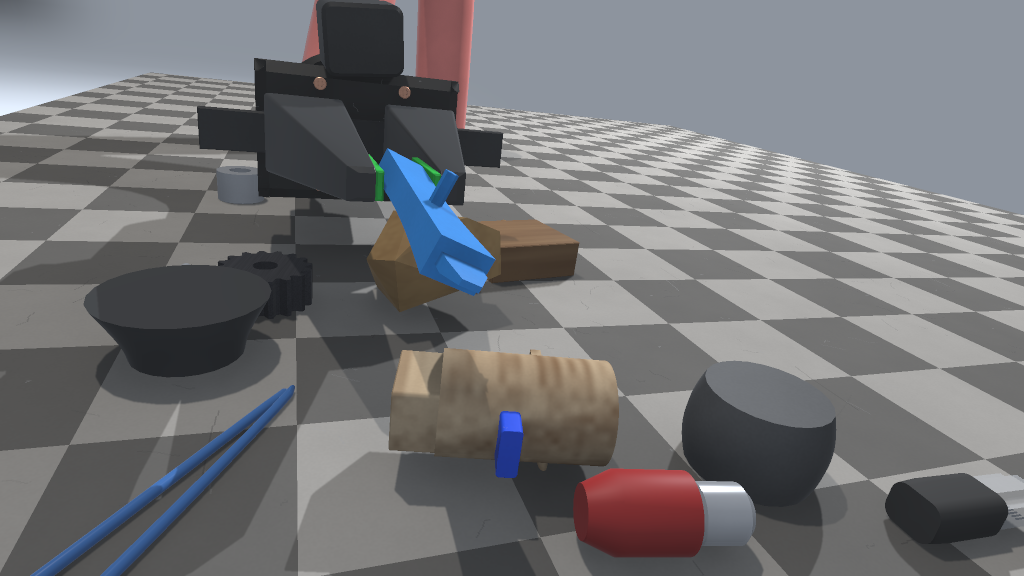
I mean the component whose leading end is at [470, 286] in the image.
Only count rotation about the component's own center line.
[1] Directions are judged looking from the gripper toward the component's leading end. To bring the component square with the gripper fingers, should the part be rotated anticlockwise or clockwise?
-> clockwise
